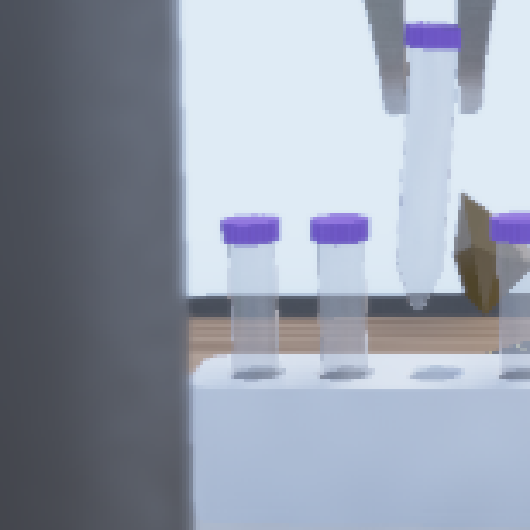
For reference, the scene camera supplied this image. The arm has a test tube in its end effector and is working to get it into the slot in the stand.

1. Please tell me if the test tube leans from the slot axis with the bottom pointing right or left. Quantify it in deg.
left, 5°
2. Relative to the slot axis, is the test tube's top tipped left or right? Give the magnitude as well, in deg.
right, 5°
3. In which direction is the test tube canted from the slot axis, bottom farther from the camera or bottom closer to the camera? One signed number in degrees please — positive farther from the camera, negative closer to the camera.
0
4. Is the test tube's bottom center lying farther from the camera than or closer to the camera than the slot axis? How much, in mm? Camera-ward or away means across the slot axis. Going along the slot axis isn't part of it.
Can't tell exactly from this view: somewhere between 12.0 mm closer and 3.0 mm farther. A closer look or another angle would help.
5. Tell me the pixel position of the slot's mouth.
[434, 372]
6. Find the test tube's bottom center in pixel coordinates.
[416, 308]
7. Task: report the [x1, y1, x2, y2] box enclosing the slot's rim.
[407, 366, 460, 379]
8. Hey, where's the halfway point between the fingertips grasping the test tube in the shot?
[433, 112]
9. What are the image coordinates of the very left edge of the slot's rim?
[407, 373]
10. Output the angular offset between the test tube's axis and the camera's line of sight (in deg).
78°
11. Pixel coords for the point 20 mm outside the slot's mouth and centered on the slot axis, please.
[431, 291]
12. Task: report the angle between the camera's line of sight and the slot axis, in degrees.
76°
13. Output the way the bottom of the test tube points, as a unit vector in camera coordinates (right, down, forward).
[-0.05, 0.98, 0.18]
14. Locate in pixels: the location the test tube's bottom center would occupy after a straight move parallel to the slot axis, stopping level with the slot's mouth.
[418, 373]
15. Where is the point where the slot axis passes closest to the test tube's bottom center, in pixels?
[432, 306]
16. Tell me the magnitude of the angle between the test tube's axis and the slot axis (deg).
5°
